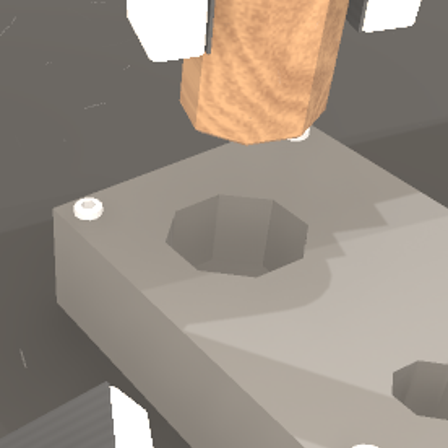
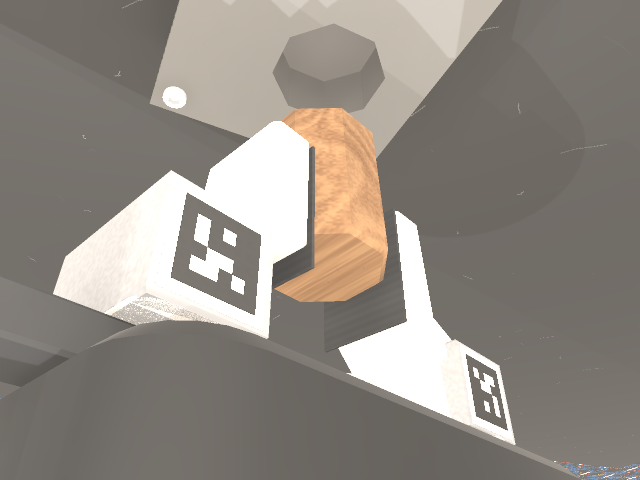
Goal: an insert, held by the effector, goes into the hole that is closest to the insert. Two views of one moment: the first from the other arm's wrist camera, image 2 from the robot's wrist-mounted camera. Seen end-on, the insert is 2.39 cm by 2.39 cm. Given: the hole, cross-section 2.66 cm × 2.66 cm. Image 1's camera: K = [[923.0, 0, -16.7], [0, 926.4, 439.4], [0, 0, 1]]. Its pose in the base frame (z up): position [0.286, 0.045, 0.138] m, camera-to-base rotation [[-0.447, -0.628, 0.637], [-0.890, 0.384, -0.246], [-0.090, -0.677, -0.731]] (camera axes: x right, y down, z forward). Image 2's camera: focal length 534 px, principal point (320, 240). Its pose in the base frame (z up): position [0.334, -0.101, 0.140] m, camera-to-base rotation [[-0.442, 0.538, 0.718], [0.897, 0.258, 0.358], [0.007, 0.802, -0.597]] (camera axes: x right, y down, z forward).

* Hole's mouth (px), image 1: (236, 233)
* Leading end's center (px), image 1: (250, 109)
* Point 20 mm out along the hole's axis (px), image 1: (248, 142)
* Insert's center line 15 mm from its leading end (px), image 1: (262, 29)
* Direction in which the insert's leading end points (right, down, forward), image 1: [0.08, 0.65, 0.75]
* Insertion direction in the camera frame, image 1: [0.09, 0.68, 0.73]
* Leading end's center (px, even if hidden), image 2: (318, 148)
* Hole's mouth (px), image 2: (329, 75)
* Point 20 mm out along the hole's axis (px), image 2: (330, 128)
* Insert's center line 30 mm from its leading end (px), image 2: (322, 252)
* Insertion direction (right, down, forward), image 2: [-0.01, -0.80, 0.60]
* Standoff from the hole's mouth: 24.7 mm
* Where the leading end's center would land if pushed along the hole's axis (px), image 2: (318, 81)
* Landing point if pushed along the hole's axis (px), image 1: (235, 224)
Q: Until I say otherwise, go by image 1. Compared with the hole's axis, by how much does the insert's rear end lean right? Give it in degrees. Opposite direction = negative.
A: 1
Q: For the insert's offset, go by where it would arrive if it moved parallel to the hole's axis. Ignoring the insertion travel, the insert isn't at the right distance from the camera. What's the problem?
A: It's too far from the camera.
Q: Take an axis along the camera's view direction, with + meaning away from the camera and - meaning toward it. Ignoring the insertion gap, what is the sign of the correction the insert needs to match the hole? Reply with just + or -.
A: -
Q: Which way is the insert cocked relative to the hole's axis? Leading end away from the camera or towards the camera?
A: Away
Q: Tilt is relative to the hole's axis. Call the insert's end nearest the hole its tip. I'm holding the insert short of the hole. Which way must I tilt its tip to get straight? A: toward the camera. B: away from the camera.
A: A
